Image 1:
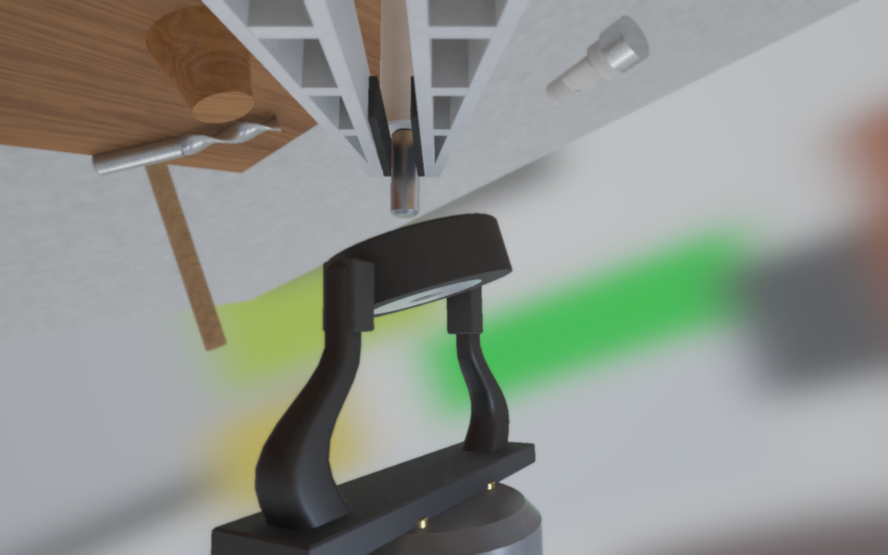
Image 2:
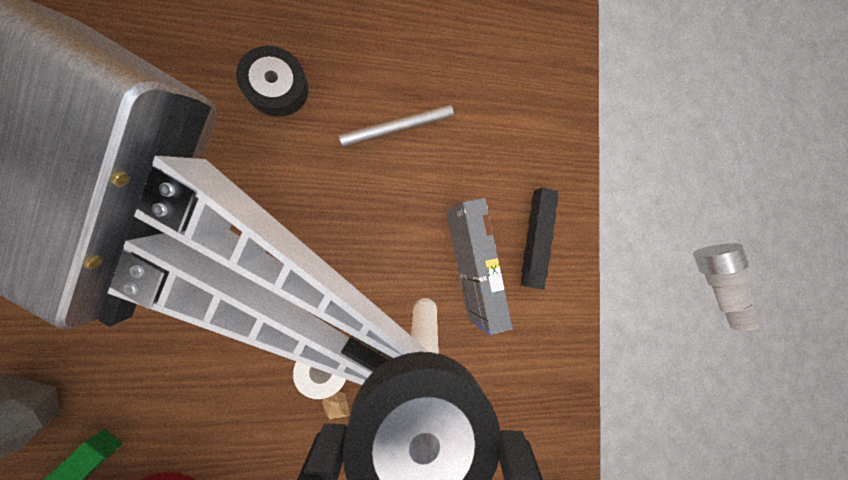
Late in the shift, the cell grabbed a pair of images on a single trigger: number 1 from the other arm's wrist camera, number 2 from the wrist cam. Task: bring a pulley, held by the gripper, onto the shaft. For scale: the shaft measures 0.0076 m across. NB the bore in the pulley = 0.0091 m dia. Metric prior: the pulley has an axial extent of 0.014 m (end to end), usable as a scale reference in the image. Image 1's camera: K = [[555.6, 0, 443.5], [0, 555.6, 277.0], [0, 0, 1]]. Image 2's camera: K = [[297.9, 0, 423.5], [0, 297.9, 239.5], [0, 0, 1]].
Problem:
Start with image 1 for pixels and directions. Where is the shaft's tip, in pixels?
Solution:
(404, 215)

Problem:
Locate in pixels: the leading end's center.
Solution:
(410, 244)

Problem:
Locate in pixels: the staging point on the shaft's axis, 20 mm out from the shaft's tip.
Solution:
(404, 292)

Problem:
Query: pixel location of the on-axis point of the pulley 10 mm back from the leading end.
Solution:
(421, 281)

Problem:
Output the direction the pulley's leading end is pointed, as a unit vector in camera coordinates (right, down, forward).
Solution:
[-0.29, -0.95, 0.11]

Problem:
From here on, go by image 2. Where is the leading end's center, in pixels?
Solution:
(419, 419)

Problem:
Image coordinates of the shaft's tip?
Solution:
(421, 406)

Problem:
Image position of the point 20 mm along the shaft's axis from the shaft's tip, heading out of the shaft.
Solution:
(419, 459)

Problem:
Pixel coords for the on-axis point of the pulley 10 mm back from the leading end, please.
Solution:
(422, 439)

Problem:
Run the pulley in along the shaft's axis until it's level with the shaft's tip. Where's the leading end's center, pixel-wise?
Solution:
(420, 401)

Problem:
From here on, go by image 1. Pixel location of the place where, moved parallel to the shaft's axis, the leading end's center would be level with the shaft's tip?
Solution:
(410, 214)

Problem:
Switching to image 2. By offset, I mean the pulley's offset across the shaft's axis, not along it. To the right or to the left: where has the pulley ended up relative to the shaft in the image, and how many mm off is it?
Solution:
To the left, 1 mm

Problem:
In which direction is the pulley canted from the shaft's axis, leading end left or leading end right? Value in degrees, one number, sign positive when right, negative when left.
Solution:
-8

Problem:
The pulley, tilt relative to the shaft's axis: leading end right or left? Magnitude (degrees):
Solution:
left, 8°

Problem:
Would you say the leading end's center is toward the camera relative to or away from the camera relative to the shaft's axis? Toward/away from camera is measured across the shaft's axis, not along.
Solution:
toward

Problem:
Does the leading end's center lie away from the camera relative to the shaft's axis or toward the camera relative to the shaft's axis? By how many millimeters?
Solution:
toward, 2 mm

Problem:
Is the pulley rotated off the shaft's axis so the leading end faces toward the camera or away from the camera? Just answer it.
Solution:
away

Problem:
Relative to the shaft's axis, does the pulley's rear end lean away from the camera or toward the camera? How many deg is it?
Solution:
toward, 15°
